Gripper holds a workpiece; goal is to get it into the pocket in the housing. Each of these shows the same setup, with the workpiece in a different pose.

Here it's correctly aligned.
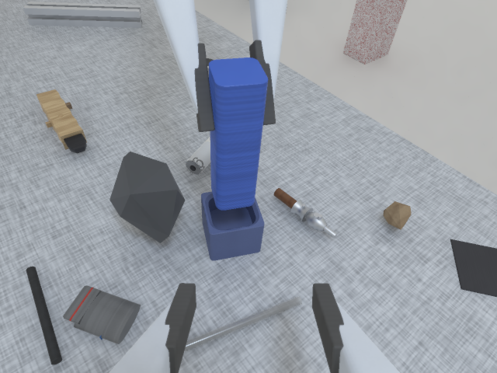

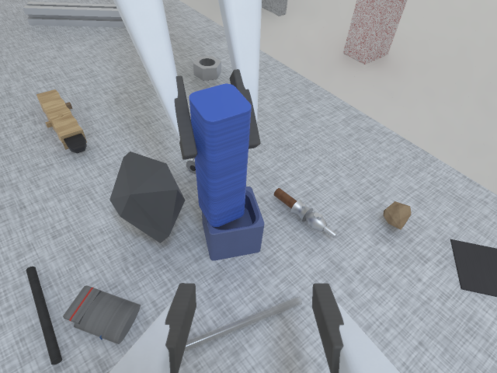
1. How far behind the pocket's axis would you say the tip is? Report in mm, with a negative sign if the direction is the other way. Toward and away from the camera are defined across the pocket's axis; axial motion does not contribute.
-1

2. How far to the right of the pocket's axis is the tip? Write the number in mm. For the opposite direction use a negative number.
-6

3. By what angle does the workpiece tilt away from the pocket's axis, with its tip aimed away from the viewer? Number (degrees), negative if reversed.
3.1

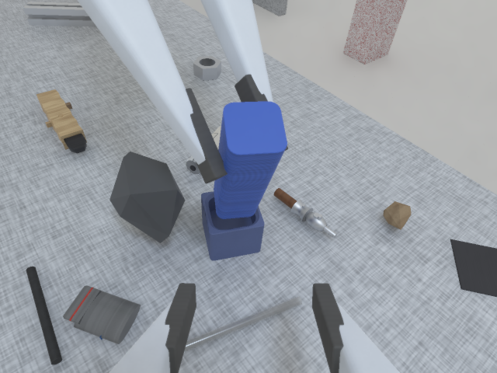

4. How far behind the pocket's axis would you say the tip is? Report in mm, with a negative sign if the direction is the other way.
-5

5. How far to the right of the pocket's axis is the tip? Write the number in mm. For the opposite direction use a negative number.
1

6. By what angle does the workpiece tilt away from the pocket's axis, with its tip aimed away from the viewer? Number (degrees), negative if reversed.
20.9

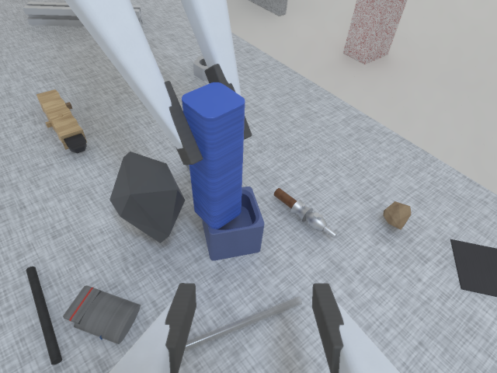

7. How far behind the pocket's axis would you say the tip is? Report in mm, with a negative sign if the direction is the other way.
-2

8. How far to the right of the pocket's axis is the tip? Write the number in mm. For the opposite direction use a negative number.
-9

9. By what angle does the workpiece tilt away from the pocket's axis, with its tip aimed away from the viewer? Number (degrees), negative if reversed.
0.5
